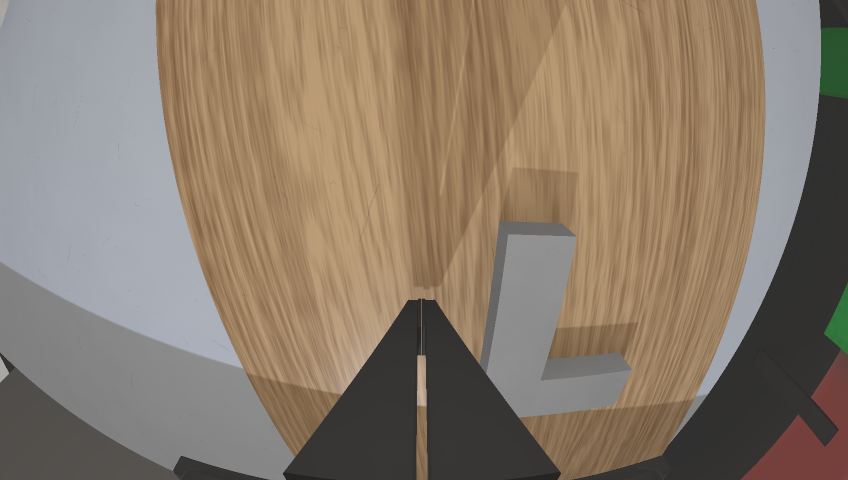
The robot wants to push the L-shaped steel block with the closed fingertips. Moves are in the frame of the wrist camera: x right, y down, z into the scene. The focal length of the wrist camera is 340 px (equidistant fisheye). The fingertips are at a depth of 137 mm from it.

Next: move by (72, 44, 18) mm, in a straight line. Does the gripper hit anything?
Yes

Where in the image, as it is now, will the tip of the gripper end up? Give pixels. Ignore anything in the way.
(562, 382)

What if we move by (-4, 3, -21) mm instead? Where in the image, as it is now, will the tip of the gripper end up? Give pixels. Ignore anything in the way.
(410, 334)

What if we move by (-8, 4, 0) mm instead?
(402, 322)

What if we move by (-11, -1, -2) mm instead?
(393, 312)

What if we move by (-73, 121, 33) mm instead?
(307, 477)
